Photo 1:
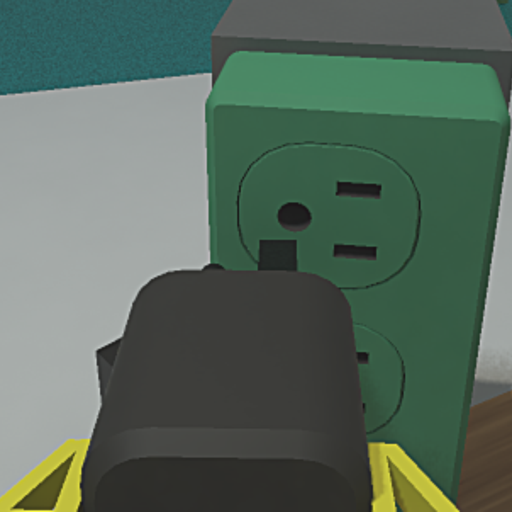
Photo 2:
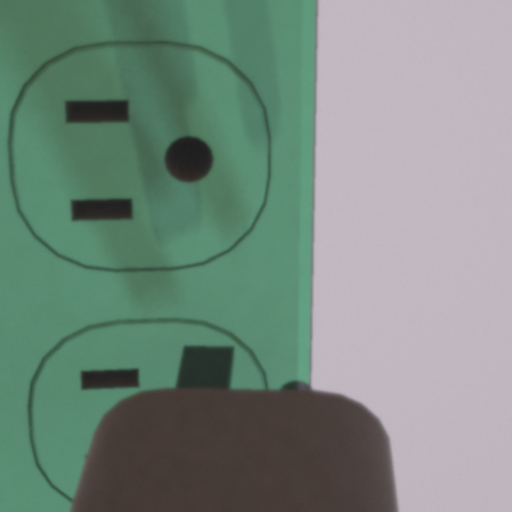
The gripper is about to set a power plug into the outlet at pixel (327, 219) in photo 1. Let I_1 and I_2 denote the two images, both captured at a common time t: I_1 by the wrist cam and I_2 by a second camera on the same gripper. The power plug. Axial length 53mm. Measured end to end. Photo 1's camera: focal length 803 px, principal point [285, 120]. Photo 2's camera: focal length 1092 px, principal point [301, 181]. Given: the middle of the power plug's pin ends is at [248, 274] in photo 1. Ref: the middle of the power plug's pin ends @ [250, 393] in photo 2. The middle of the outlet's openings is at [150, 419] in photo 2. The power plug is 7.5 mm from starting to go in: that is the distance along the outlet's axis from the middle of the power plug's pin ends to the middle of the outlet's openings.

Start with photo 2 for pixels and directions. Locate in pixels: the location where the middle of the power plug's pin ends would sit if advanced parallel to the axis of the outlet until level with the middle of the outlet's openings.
[246, 365]

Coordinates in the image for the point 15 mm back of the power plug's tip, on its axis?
[244, 465]

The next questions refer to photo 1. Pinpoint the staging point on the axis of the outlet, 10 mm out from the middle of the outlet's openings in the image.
[323, 251]

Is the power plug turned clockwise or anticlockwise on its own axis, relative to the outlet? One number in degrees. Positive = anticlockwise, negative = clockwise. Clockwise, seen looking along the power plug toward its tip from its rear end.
0.0

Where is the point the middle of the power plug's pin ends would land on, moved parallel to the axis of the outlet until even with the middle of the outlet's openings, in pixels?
[254, 249]

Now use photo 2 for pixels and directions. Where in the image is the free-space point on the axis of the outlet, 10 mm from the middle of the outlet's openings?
[149, 460]

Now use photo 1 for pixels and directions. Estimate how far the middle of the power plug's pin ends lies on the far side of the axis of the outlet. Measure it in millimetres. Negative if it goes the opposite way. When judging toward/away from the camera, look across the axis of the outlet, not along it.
9

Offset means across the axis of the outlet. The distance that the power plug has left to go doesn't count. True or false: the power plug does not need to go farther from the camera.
True

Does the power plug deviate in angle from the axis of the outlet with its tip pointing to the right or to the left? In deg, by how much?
5.9° left

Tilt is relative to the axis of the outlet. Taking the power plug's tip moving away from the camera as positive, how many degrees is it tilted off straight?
4.3°

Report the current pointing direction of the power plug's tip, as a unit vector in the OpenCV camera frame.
[0.00, -0.37, 0.93]
